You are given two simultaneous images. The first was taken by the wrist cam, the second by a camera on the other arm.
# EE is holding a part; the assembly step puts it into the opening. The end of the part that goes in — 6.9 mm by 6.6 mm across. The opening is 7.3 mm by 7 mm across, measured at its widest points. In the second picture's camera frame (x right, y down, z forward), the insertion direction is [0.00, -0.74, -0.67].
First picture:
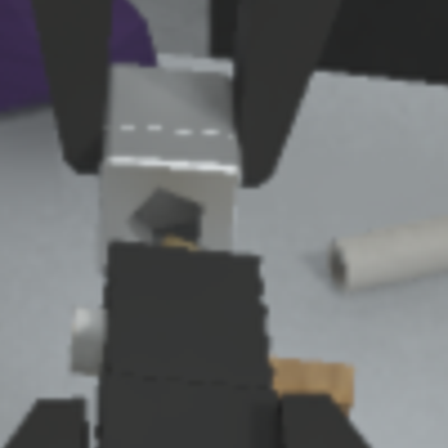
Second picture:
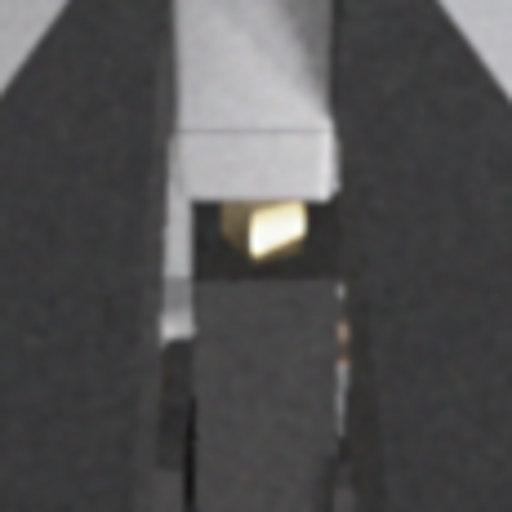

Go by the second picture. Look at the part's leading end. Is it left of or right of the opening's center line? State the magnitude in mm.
1.0 mm right
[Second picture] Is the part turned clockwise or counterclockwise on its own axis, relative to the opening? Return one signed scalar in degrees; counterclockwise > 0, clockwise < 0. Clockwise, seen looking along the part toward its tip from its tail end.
-2
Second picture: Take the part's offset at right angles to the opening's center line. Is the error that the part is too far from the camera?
Yes
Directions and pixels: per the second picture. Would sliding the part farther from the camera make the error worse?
Yes
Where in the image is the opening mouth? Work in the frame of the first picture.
(167, 225)
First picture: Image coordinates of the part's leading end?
(177, 269)
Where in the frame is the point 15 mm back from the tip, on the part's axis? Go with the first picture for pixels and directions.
(180, 348)
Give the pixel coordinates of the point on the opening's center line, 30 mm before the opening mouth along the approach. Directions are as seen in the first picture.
(170, 383)
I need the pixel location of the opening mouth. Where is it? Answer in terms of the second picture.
(253, 147)
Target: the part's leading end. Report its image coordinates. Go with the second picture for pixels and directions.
(265, 182)
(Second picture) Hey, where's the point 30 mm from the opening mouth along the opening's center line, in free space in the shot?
(253, 378)
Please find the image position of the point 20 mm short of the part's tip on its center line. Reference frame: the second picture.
(265, 334)
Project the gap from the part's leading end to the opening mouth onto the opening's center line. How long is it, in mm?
5.7 mm
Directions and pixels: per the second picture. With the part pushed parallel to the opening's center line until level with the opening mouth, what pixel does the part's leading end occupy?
(265, 134)
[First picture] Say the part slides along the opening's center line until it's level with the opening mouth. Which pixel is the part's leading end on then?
(176, 241)
